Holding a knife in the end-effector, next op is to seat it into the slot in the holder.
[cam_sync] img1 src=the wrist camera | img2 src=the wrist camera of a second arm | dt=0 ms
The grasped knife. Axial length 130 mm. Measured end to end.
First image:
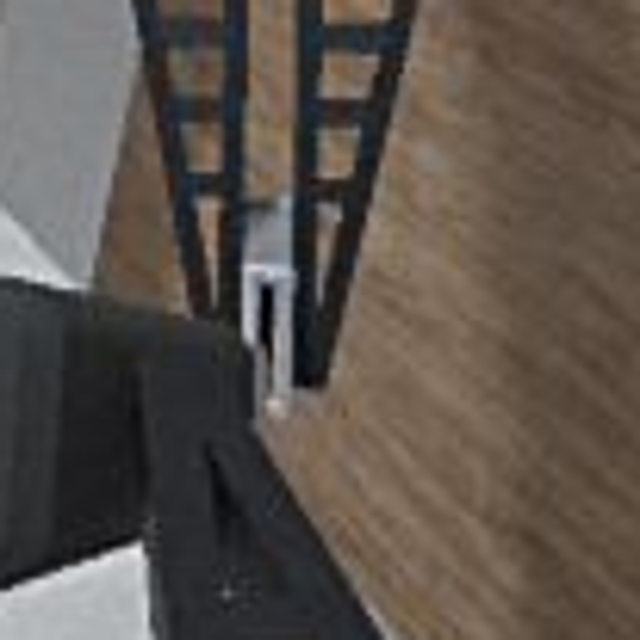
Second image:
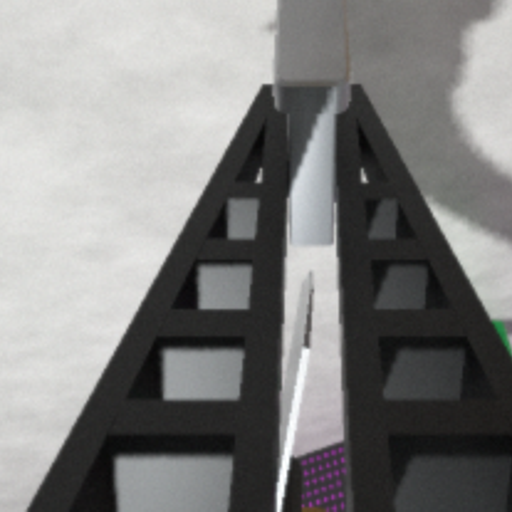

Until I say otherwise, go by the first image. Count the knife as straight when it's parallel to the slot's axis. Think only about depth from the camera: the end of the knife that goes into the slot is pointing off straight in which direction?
Away from the camera
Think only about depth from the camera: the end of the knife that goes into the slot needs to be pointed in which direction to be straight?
Toward the camera
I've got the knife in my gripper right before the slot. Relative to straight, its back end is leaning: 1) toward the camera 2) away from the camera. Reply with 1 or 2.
1
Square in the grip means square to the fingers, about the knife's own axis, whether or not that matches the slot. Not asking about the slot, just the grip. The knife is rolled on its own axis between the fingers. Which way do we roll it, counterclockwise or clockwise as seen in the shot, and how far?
Counterclockwise, 4.4°
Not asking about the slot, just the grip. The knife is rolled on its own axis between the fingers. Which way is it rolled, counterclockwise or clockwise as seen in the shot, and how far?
Clockwise, 4.4°
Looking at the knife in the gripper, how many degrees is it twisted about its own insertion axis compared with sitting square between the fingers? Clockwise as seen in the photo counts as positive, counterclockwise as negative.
4.4°
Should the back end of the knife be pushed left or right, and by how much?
Right, 7.6°
